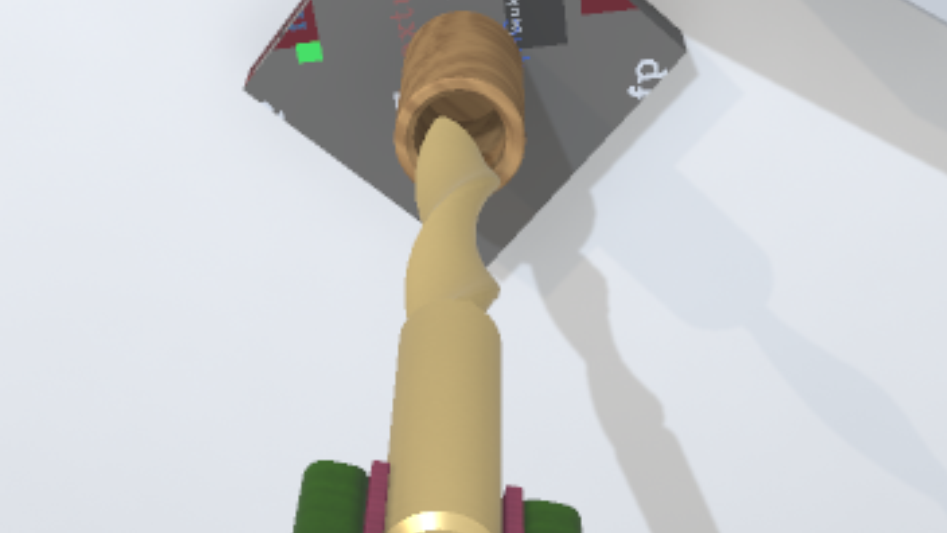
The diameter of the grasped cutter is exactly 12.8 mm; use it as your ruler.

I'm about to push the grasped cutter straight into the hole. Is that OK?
Yes. It's lined up and straight, so slide it straight in.
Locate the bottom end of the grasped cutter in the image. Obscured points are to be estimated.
(459, 151)
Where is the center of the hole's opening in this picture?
(459, 142)
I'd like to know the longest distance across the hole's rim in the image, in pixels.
94
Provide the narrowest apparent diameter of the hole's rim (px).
88
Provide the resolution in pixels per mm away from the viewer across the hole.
6.1
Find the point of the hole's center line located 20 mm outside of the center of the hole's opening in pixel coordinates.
(457, 200)
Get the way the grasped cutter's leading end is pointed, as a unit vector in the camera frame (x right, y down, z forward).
[0.00, -0.64, 0.77]
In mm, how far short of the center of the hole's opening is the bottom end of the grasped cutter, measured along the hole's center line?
3.5 mm
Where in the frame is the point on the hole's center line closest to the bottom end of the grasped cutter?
(459, 151)
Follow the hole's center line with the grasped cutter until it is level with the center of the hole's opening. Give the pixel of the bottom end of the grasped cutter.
(459, 142)
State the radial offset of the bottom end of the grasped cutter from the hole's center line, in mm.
0.0
